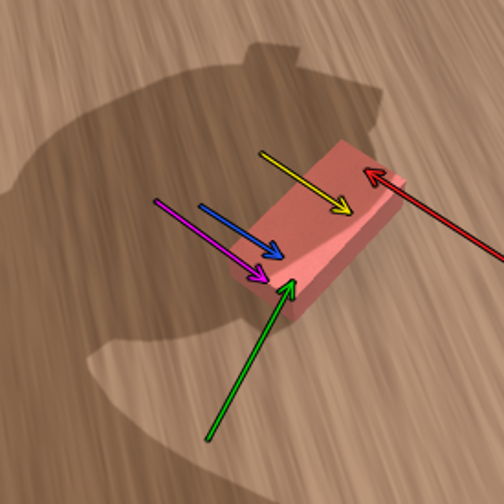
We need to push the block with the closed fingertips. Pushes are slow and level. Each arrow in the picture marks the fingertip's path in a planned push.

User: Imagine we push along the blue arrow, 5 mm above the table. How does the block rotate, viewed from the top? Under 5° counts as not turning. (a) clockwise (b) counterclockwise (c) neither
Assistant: b
